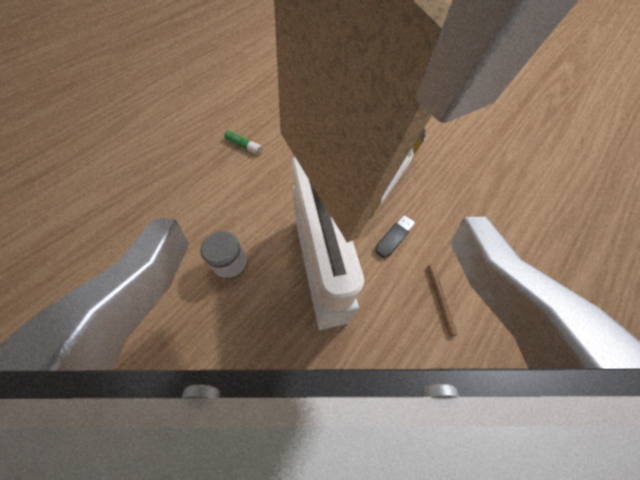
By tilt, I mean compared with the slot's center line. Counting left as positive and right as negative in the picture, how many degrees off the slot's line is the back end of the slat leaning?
-4°
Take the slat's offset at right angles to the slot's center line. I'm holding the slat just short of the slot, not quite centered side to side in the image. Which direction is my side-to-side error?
Leftward.
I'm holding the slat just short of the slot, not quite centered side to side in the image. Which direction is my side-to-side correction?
Rightward.
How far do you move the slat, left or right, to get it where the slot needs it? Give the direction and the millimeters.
5.6 mm right
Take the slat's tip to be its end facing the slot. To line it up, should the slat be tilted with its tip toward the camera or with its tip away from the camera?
Tilt it 5° with its tip toward the camera.
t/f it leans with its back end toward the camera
true
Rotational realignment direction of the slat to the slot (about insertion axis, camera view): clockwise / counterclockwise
clockwise
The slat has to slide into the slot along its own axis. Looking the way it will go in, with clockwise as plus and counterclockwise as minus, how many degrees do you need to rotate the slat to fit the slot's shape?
+16°
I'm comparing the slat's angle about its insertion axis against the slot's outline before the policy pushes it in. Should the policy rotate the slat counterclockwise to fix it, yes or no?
No.
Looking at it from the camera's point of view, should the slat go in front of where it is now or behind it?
front
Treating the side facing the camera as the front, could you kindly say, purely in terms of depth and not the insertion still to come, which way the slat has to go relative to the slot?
Toward the front
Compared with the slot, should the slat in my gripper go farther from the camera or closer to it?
It should go closer to the camera.
